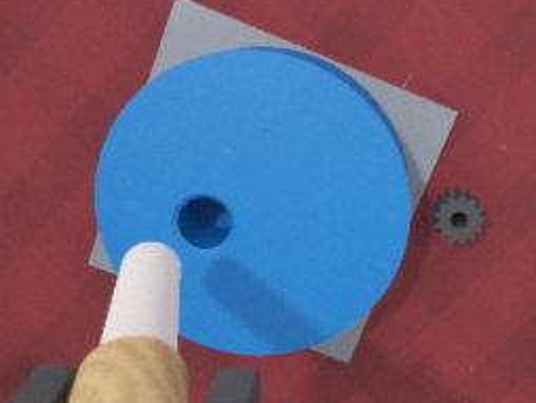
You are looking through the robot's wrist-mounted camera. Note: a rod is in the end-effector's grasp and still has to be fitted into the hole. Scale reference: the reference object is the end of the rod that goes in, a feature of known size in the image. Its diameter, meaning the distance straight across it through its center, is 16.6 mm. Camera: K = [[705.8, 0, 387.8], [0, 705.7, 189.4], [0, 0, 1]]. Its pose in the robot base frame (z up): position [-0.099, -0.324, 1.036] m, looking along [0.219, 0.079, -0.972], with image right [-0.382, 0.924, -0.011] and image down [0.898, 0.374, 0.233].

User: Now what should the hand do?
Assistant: Swing the rod's rear end 16° to the left, pivoting on its tip. Shift the rod 3 mm to the right. Then slide it straight in.
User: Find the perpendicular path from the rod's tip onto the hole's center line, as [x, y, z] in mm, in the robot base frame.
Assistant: [-1.7, 3.0, 0.0]
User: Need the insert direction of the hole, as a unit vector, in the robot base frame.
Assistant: [0.00, 0.00, -1.00]
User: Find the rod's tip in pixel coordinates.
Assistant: x=151, y=268
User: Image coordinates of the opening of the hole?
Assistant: x=203, y=224
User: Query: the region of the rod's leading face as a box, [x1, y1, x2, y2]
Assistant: [121, 242, 180, 294]
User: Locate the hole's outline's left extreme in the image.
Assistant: x=176, y=224
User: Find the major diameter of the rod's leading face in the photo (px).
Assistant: 59 px
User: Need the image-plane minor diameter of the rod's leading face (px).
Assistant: 52 px
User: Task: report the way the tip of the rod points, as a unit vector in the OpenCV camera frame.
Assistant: [-0.26, -0.24, 0.94]
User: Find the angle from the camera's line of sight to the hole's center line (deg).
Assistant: 22°
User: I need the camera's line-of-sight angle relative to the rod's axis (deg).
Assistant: 20°
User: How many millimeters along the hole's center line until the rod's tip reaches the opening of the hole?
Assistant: 45 mm
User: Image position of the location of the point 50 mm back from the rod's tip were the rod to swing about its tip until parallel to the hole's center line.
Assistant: x=77, y=343
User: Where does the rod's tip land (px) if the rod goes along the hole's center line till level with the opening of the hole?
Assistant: x=193, y=225
